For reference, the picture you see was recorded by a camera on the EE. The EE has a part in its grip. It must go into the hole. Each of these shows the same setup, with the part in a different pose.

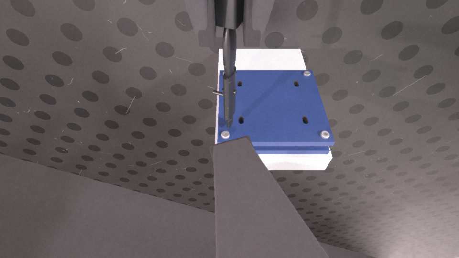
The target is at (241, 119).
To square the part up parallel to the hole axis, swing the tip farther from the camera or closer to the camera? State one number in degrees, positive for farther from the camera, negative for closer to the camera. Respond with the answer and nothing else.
5.7

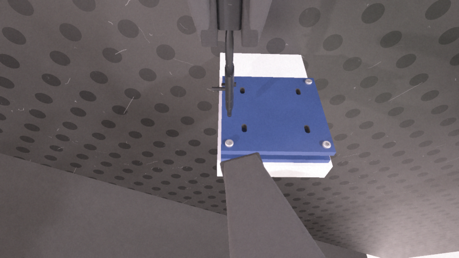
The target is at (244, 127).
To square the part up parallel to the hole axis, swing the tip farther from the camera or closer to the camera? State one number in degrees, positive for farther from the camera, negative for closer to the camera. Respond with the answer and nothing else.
-2.4

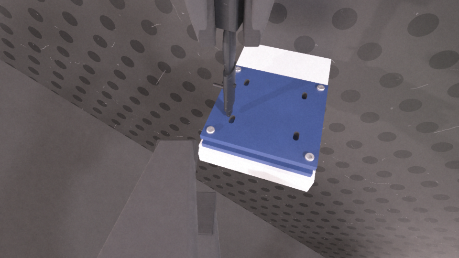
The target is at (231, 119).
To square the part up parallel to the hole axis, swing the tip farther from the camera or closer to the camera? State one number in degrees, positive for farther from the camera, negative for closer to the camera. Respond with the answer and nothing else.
0.0

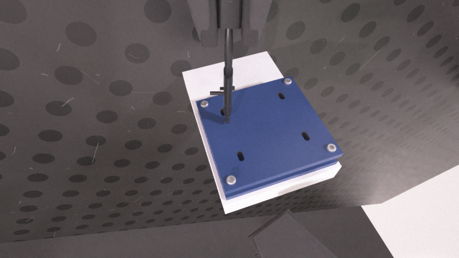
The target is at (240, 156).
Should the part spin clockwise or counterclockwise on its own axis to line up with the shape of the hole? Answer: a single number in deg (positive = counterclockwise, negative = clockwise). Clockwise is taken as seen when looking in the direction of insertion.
17.9
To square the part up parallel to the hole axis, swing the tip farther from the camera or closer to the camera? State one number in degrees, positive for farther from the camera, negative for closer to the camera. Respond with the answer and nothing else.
5.0

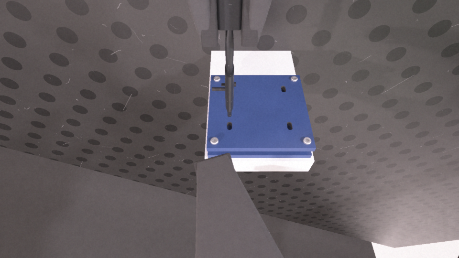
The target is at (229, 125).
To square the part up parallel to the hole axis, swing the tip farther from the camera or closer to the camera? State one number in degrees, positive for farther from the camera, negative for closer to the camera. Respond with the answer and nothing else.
0.0

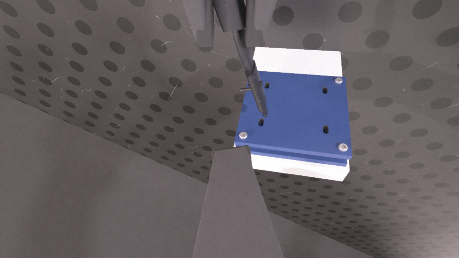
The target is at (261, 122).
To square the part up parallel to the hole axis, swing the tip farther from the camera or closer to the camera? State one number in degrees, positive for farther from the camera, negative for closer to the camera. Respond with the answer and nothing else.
0.2

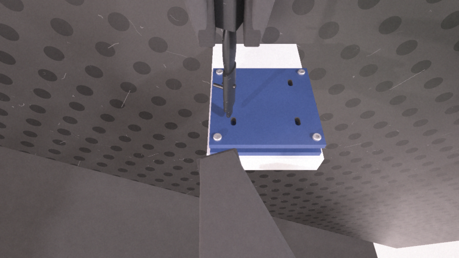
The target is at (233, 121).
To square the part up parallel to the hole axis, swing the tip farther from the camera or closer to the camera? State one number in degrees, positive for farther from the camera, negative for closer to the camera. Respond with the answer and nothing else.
0.7

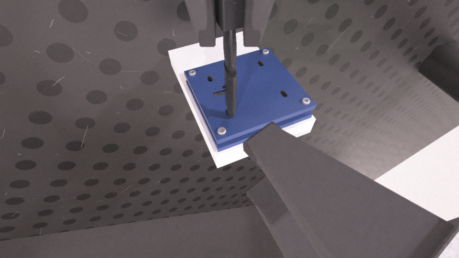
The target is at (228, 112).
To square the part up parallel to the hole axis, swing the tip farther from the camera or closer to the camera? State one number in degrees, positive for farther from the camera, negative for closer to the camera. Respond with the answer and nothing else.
0.0
